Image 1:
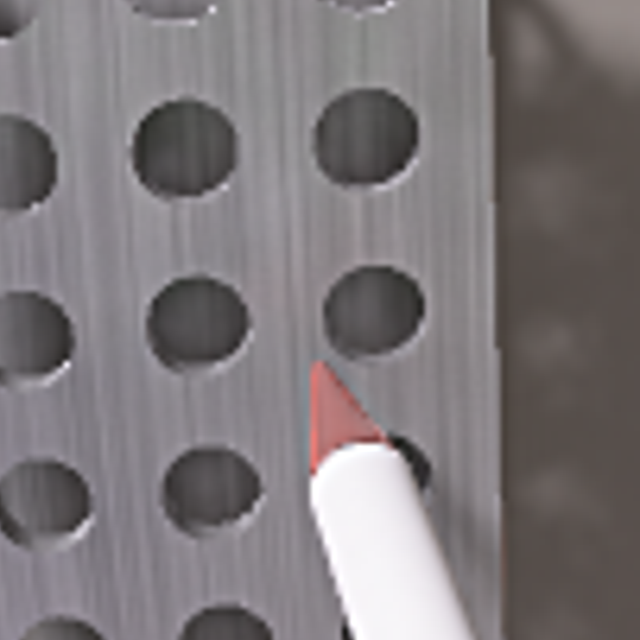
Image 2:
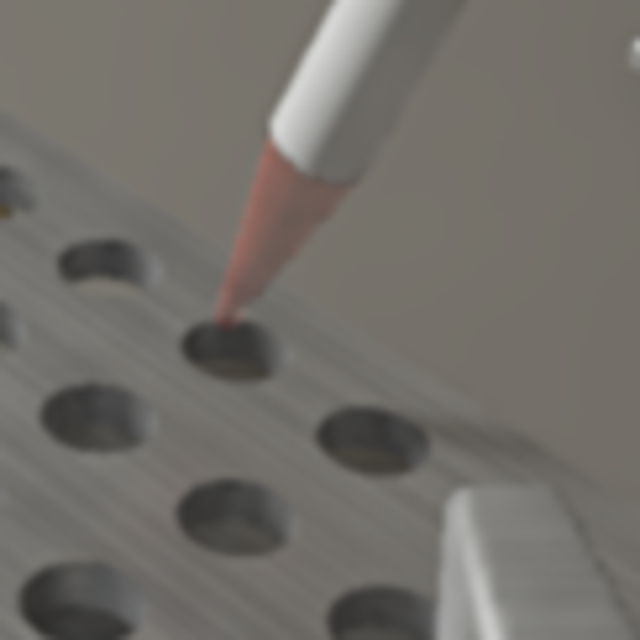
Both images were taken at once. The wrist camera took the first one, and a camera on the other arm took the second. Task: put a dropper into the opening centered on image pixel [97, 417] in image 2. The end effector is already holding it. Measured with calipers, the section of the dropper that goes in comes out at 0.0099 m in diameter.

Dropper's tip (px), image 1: (319, 368)
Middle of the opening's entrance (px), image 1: (197, 327)
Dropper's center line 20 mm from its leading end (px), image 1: (354, 466)
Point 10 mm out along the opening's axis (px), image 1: (191, 349)
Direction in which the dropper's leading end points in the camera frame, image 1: [-0.26, -0.65, 0.71]
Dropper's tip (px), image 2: (223, 321)
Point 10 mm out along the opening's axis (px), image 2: (104, 339)
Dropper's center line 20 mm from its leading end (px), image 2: (304, 176)
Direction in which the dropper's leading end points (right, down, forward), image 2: [-0.38, 0.67, 0.64]
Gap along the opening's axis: 8 mm
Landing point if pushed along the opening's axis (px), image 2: (214, 386)
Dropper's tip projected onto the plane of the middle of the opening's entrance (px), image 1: (318, 348)

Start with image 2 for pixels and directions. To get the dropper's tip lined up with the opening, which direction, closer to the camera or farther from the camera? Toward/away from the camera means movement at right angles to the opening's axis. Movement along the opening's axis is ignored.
Closer

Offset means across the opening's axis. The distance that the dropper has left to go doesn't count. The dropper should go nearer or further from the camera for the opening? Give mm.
Nearer, 8 mm.

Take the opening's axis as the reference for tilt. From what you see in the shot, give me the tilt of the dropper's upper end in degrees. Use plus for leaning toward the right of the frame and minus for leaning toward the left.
17°

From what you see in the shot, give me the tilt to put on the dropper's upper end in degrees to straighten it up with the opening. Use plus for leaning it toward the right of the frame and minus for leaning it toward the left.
-17°

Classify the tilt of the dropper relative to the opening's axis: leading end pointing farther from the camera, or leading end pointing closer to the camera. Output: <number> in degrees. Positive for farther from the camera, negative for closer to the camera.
+4

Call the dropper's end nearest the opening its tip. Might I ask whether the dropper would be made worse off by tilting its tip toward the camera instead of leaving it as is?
No

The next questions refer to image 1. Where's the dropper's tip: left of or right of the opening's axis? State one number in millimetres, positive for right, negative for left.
+14

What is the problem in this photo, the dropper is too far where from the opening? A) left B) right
B
